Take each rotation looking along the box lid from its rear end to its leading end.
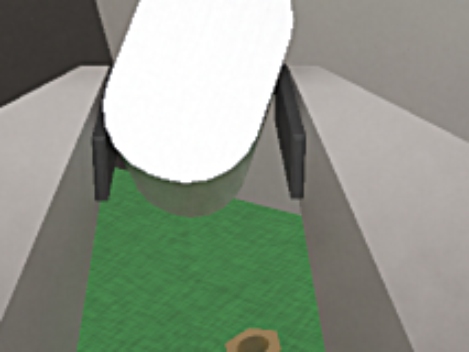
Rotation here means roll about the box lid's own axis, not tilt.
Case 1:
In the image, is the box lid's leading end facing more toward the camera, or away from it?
Away

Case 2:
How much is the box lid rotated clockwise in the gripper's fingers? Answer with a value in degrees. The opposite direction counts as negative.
20
